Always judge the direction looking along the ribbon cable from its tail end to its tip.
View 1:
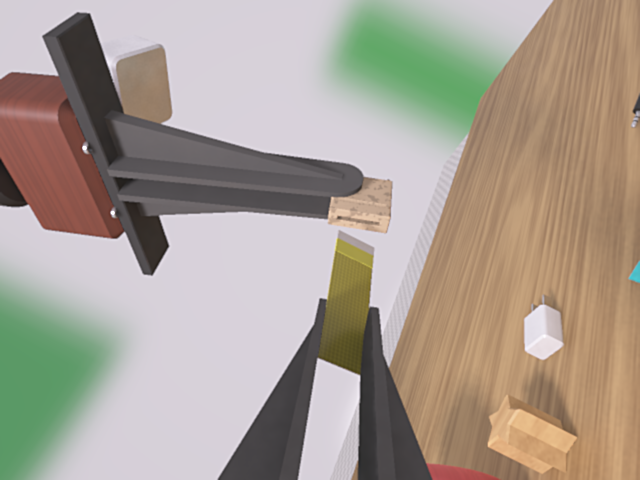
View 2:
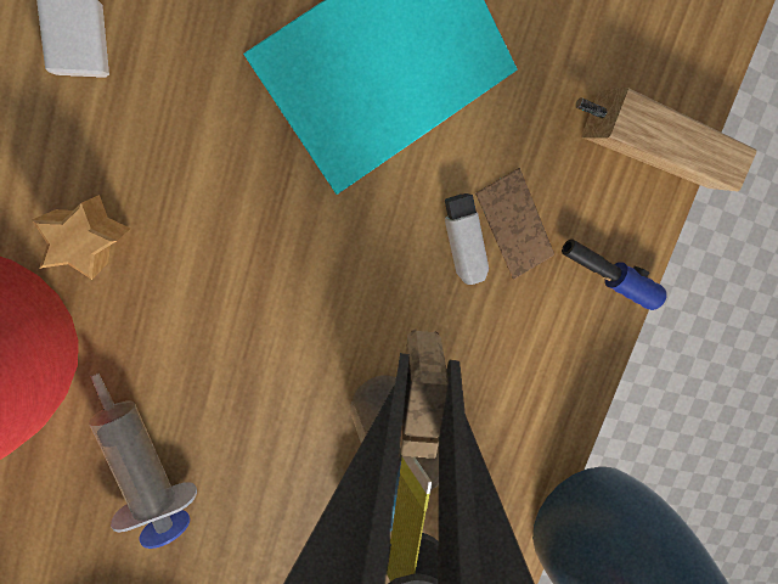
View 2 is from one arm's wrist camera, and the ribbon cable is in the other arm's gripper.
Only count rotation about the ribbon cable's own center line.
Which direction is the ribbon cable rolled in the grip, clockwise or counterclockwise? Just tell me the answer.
Clockwise
